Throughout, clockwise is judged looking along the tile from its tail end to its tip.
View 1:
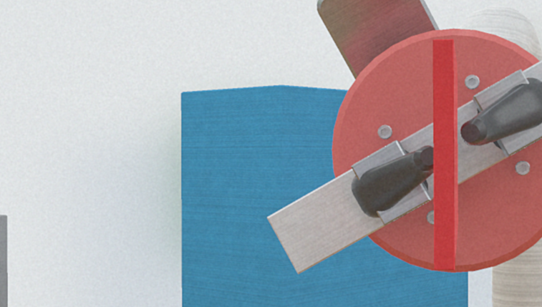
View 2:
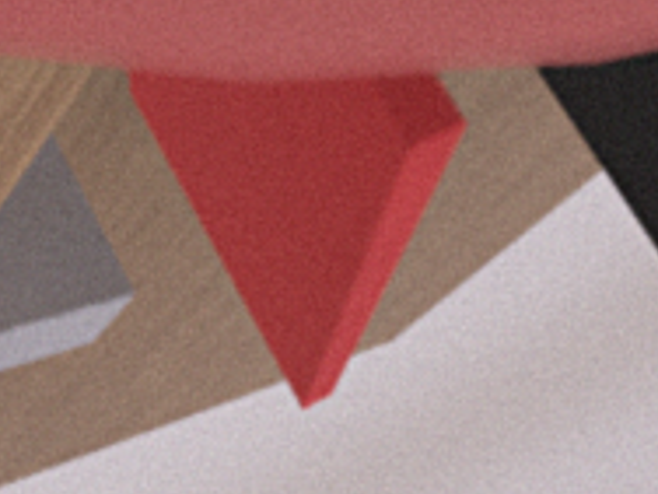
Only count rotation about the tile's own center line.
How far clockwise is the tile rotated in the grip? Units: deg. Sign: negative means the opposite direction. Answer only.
-29
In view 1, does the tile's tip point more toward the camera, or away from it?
Toward
